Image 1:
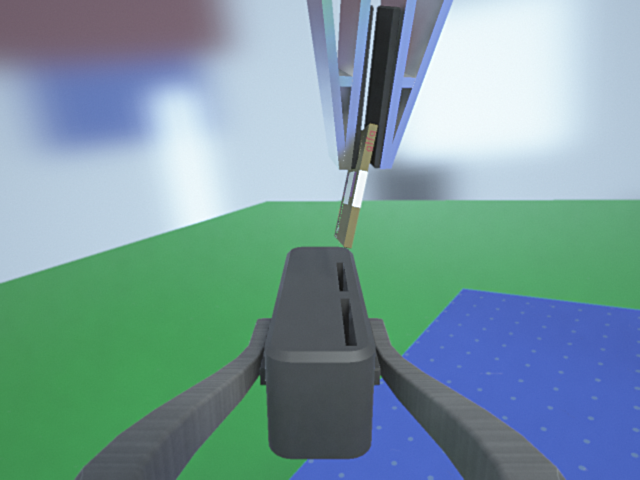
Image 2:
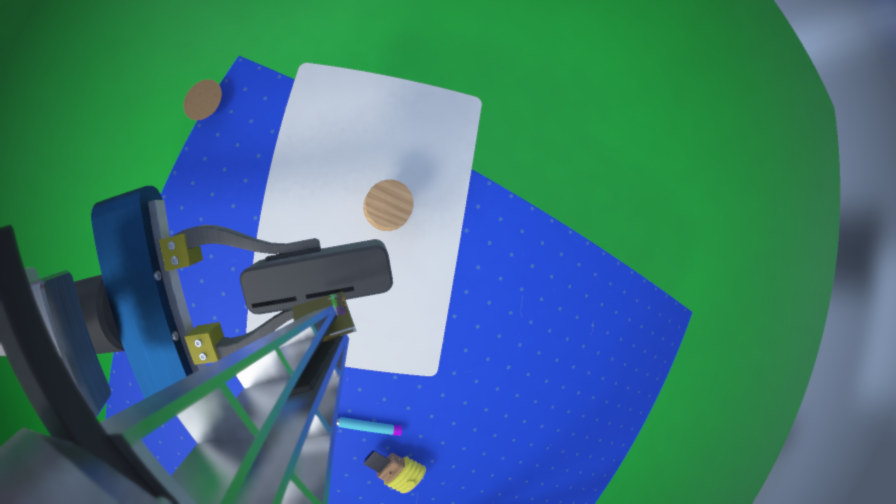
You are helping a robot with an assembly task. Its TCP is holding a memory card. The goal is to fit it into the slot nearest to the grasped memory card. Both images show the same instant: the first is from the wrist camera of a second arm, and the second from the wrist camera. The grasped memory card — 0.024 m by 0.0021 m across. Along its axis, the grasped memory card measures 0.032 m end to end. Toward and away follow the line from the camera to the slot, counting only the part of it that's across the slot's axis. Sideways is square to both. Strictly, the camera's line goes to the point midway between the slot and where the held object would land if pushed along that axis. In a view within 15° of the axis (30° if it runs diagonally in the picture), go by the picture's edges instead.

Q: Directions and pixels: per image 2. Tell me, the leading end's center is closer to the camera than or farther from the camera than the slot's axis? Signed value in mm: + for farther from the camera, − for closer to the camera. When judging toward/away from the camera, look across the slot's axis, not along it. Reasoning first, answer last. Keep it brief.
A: Image 2: leading end at (318, 300), slot at (329, 292)
Image 1: leading end at (341, 242), slot at (341, 275)
Let g be the gap along the axis, d the offset away from image 2's camera, and s the offset to the right in image 2
s ≈ -3.6 mm
In image 2 it looks 5.2 mm out along the axis: 0.29 g + 0.96 d + 0.04 s = 5.2
In image 1 it looks 9.6 mm out along the axis: 0.93 g - 0.18 d + 0.31 s = 9.6
Solving: g = 11.9 mm, d = 2.0 mm
=> 2.0
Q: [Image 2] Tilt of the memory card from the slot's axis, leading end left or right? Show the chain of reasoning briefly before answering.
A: Leading end at (318, 300)
30 mm back along its center line: (325, 335)
If it were straight, that would be at (308, 324)
The difference has a component of 19.8 px right
At about 2.67 px/mm, that's 19.8 / 2.67 = 7.4 mm
Its tail end leans asin(7.4 / 30) = 14° that way, so its leading end points left
=> left
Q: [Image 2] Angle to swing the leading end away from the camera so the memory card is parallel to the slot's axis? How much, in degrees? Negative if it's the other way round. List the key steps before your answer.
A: Leading end at (318, 300)
30 mm back along its center line: (325, 335)
If it were straight, that would be at (308, 324)
The difference has a component of 5.4 px farther from the camera
At about 2.44 px/mm, that's 5.4 / 2.44 = 2.2 mm
Its tail end leans asin(2.2 / 30) = 4° that way, so its leading end points closer to the camera
=> 4
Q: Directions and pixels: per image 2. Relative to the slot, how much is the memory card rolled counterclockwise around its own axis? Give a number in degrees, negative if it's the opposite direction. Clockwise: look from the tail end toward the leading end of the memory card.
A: 3
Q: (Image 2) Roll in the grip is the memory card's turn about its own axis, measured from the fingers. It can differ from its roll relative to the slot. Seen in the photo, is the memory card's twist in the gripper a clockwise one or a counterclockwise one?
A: It's a clockwise twist.
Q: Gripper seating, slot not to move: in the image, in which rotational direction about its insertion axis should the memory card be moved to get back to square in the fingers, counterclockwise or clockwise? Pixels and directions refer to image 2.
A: Counterclockwise
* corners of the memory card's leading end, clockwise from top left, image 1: (334, 236), (340, 237), (351, 248), (343, 247)
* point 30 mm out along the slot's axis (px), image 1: (343, 176)
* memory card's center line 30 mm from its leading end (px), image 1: (363, 137)
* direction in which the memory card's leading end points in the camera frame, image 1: [-0.20, 0.97, 0.11]
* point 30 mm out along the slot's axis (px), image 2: (322, 313)
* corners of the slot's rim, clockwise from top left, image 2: (305, 294), (353, 286), (354, 290), (306, 299)
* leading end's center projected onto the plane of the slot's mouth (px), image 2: (321, 293)
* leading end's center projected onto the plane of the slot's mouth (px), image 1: (341, 280)
